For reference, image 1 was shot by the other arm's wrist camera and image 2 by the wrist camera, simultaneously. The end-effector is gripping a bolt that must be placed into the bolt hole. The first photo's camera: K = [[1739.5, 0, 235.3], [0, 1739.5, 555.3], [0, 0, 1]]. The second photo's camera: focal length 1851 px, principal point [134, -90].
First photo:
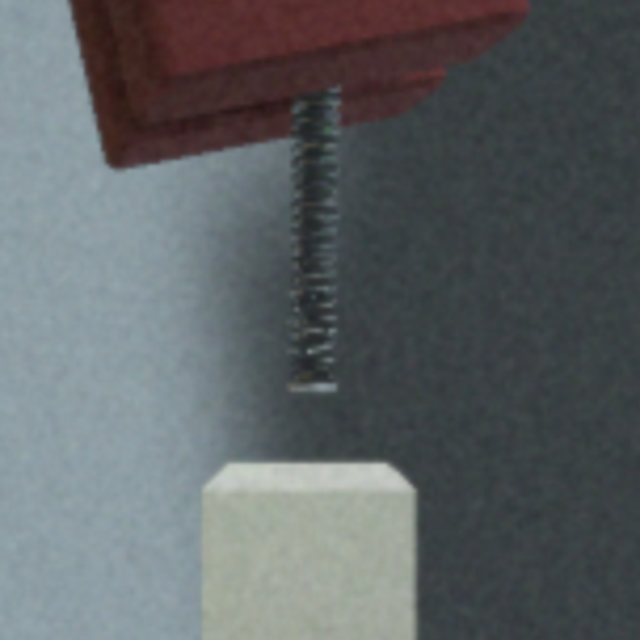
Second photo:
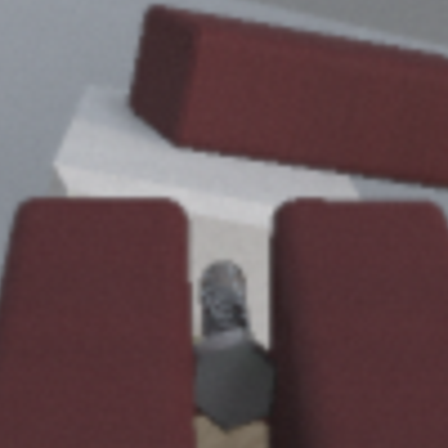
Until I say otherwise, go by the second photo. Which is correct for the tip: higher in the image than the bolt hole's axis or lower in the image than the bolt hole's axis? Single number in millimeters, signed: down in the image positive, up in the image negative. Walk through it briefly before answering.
Tip at [221, 284], bolt hole at [222, 284]
Gap along the axis ≈ 4.4 mm
Pushed straight in, it lands at [219, 270]
Its miss has a component of 13.9 px up in the image
Scale that way ≈ 14.22 px/mm
Offset = 13.9 / 14.22 = 1.0 mm
Final answer: -1.0

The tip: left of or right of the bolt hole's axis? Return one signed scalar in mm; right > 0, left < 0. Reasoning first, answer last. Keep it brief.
Tip at [221, 284], bolt hole at [222, 284]
Gap along the axis ≈ 4.4 mm
Pushed straight in, it lands at [219, 270]
Its miss has a component of 3.4 px left
Scale that way ≈ 14.27 px/mm
Offset = 3.4 / 14.27 = 0.2 mm
Final answer: -0.2

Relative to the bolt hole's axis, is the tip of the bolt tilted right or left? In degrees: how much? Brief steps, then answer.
Tip at [221, 284]
20 mm back along its center line: [229, 355]
If it were straight, that would be at [230, 359]
The difference has a component of 0.2 px left
At about 17.58 px/mm, that's 0.2 / 17.58 = 0.0 mm
Its tail end leans asin(0.0 / 20) = 0° that way
Final answer: 0°

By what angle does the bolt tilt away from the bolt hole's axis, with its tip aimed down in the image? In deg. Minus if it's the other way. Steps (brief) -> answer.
Tip at [221, 284]
20 mm back along its center line: [229, 355]
If it were straight, that would be at [230, 359]
The difference has a component of 4.4 px up in the image
At about 17.51 px/mm, that's 4.4 / 17.51 = 0.3 mm
Its tail end leans asin(0.3 / 20) = 1° that way, so its tip points down in the image
Final answer: 1

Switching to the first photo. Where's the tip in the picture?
[312, 390]

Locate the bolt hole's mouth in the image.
[296, 466]

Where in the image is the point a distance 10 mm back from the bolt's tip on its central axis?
[314, 218]

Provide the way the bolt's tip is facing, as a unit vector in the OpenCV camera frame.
[-0.01, 1.00, 0.03]

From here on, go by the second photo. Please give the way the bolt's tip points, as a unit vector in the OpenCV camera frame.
[0.02, 0.00, 1.00]

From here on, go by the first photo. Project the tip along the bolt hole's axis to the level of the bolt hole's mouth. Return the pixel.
[312, 466]
